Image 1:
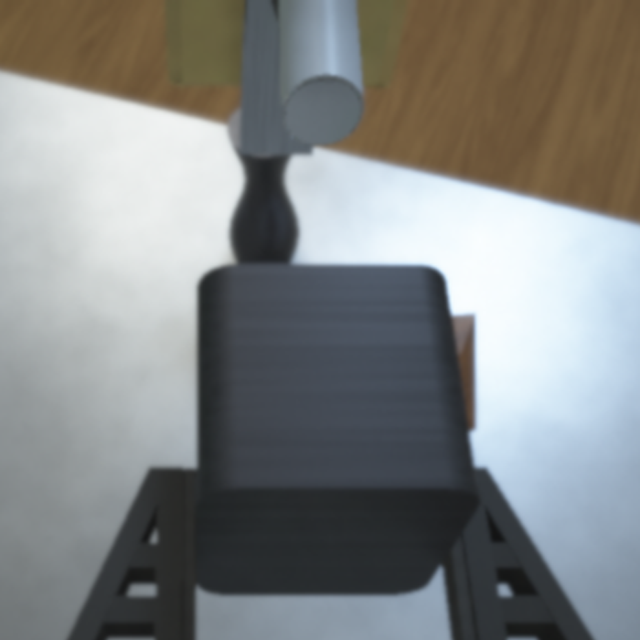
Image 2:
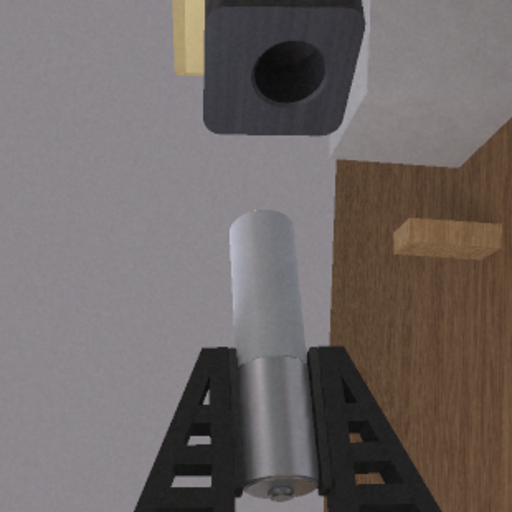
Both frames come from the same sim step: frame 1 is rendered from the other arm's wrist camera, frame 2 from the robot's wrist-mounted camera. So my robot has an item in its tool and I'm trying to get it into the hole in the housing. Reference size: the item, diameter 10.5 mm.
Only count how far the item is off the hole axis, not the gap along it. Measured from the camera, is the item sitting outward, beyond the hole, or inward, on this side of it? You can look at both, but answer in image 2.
Outward
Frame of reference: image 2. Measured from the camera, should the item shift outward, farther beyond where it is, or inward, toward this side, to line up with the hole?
Inward
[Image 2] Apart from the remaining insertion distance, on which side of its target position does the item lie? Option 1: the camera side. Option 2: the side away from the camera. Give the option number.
2
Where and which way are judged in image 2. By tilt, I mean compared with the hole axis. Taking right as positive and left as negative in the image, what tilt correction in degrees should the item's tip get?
2°
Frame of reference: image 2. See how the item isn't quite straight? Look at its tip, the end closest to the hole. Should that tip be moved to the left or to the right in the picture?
Right
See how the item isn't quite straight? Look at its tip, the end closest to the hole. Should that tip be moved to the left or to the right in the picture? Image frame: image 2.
Right
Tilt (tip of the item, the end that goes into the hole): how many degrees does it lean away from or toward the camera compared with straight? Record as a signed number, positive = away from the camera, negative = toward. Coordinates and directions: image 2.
-2°
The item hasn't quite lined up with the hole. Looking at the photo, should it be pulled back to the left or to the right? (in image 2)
It should be pulled back to the right.
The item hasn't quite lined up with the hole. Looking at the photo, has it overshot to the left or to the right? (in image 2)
It has overshot to the left.
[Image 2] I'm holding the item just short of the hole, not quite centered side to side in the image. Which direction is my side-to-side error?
Leftward.
